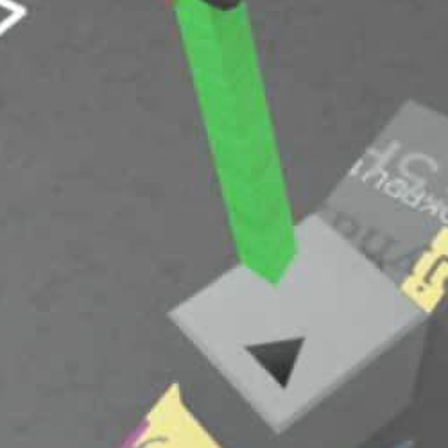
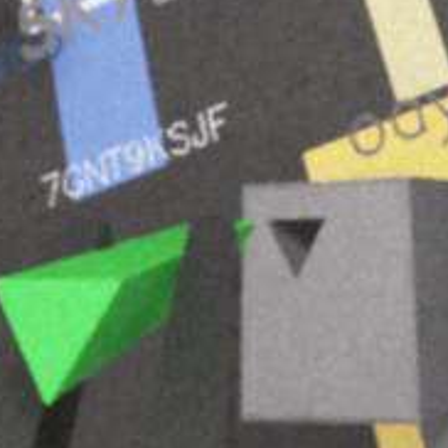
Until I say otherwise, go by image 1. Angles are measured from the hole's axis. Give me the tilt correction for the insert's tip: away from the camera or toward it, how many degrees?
Away from the camera, 18°

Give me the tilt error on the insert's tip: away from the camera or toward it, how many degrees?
Toward the camera, 18°

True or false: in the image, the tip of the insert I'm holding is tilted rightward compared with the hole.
True

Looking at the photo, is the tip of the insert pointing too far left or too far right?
It's pointing too far right.

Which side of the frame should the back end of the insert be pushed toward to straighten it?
Right

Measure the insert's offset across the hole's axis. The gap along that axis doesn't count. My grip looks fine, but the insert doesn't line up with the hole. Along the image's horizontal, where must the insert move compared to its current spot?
To the right of it.

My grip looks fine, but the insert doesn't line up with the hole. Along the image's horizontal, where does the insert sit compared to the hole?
To the left of it.

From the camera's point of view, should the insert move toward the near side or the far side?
Toward the near side.

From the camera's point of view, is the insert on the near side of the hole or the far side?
The far side.

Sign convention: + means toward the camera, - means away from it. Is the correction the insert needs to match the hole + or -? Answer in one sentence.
The correction is +.
